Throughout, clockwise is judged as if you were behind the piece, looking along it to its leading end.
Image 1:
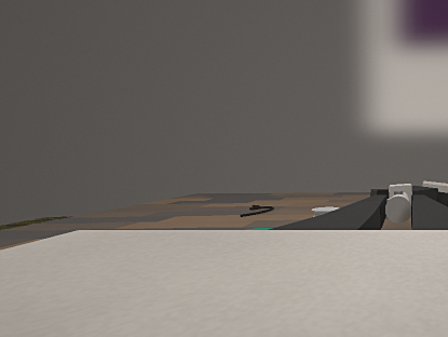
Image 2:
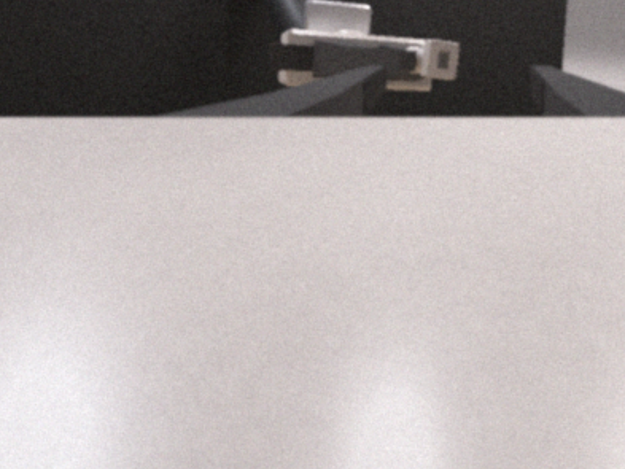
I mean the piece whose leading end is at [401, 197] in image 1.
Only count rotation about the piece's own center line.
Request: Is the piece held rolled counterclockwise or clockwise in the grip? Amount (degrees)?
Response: 4° counterclockwise
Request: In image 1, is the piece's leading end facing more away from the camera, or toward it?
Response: away
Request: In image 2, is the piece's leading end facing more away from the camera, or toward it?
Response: toward
